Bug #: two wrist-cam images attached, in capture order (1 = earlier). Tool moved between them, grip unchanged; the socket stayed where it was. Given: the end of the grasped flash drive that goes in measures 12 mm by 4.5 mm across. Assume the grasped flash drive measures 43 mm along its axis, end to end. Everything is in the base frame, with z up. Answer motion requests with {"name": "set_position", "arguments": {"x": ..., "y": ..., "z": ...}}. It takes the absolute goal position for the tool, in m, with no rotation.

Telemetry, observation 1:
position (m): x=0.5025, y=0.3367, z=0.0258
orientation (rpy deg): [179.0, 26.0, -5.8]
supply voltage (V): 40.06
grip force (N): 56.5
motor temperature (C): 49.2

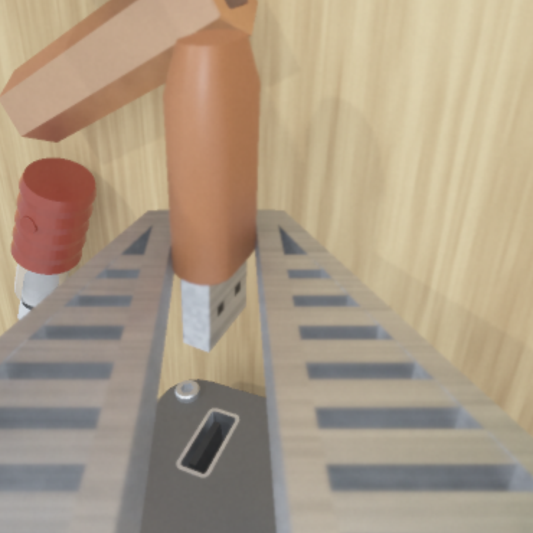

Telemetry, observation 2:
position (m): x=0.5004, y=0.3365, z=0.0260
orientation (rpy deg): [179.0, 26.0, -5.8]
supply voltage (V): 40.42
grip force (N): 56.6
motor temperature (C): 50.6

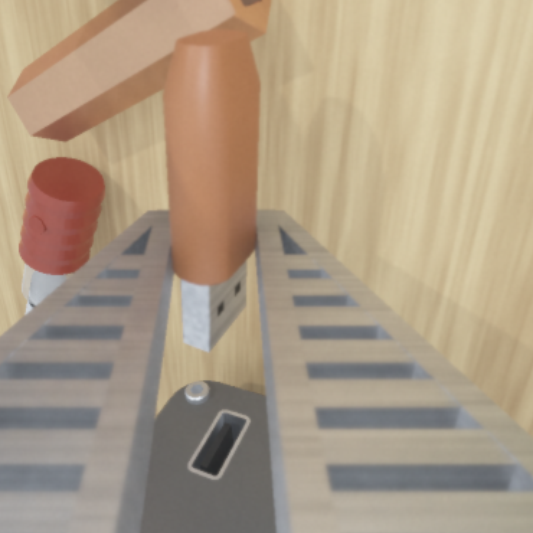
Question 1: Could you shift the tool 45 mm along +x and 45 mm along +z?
{"name": "set_position", "arguments": {"x": 0.5454, "y": 0.3365, "z": 0.0710}}
